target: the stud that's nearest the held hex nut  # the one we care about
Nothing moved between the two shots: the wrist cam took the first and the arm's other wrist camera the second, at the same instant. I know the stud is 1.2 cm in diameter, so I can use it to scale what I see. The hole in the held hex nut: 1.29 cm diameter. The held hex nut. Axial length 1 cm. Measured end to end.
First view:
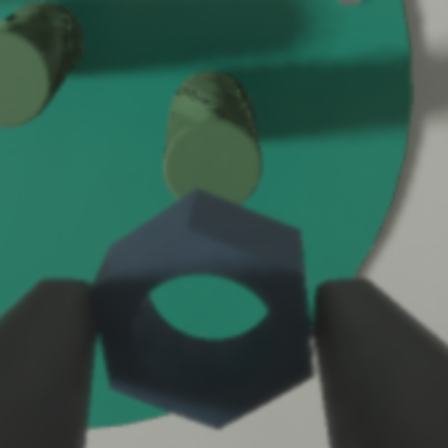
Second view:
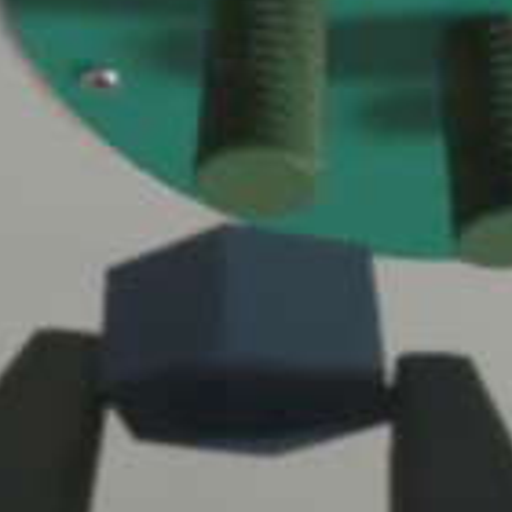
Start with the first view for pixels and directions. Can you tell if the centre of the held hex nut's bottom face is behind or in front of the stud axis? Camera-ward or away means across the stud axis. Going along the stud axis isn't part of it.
behind
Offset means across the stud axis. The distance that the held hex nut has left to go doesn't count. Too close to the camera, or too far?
Too far.
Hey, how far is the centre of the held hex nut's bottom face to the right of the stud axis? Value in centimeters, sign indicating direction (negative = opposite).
0.0
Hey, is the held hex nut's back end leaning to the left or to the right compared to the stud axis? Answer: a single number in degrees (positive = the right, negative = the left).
-5
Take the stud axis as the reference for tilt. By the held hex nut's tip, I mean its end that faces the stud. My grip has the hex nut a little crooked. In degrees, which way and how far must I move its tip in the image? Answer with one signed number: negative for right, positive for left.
5°
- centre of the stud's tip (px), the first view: (213, 168)
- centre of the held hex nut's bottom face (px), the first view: (211, 285)
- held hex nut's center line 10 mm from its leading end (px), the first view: (203, 335)
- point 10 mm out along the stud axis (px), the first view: (214, 199)
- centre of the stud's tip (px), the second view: (256, 187)
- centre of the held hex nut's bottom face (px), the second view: (247, 290)
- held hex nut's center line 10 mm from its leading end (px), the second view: (251, 408)
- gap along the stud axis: 1.5 cm
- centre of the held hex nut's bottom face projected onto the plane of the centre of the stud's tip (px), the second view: (258, 138)
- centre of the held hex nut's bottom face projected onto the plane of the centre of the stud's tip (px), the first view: (210, 228)
